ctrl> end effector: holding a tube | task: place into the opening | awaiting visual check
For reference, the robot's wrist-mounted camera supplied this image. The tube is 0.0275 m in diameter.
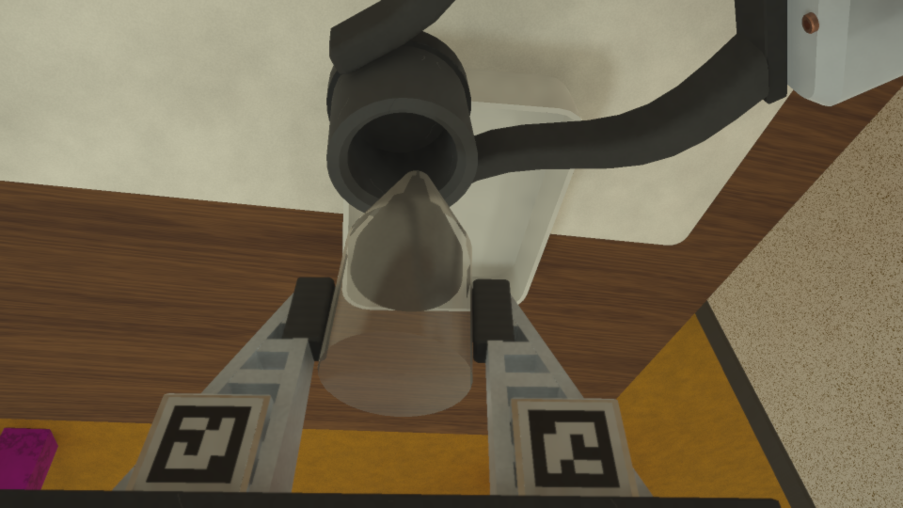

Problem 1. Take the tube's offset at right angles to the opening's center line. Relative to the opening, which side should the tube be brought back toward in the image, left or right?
Left

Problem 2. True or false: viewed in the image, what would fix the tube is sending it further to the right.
False

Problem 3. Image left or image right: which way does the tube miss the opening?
Image right

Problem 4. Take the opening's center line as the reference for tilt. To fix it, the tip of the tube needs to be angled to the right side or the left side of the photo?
It needs to be angled to the left side.

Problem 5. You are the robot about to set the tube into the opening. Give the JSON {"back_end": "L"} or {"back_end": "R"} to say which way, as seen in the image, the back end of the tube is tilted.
{"back_end": "L"}
